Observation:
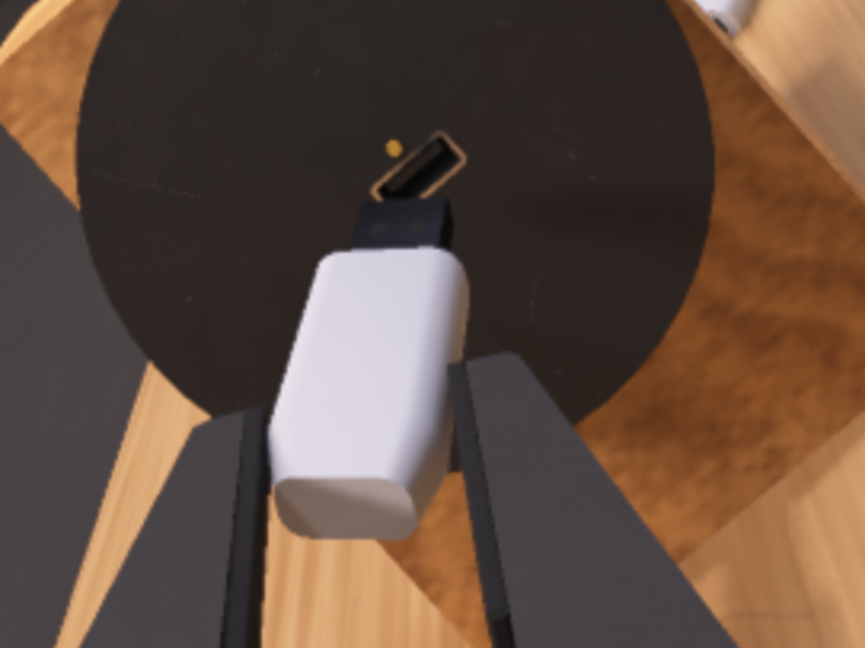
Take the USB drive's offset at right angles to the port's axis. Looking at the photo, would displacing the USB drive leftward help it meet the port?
No

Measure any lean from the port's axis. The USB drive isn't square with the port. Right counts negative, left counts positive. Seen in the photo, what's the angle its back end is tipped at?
12°

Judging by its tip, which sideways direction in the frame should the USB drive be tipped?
Left

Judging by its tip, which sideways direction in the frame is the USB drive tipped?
Right

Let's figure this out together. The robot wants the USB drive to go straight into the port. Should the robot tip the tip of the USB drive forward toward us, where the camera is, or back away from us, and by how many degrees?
Back away from us, 7 degrees.

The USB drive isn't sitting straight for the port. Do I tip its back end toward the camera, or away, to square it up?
Toward

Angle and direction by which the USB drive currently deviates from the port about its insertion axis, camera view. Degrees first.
29° clockwise

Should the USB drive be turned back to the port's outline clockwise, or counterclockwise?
counterclockwise
